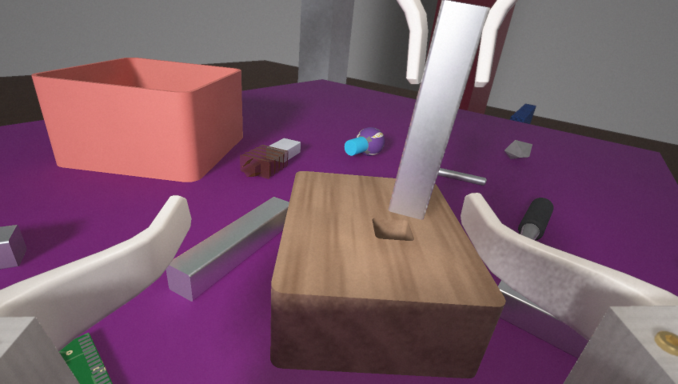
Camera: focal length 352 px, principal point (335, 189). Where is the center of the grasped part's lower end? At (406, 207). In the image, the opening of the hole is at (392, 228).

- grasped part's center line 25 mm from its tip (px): (421, 155)
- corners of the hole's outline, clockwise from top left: (371, 217), (407, 220), (415, 241), (375, 238)
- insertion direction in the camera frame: [-0.09, 0.89, 0.45]
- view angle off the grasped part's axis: 63°
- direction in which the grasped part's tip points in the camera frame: [-0.15, 0.88, 0.45]
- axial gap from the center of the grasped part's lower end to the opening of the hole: 11.4 mm
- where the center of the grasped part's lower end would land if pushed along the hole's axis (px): (402, 228)
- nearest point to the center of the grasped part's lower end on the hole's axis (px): (396, 207)
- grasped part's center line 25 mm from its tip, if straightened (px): (417, 154)

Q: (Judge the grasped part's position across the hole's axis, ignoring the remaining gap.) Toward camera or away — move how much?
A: 1.8 mm toward the camera.

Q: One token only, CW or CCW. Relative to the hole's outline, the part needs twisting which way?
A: CCW

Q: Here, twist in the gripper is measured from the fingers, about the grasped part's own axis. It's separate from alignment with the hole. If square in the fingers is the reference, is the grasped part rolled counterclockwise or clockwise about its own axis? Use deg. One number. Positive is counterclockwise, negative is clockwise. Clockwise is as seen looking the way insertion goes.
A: 10

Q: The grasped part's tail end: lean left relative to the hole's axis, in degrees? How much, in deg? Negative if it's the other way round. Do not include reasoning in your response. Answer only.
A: -4

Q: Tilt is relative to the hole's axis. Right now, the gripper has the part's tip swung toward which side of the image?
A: Left
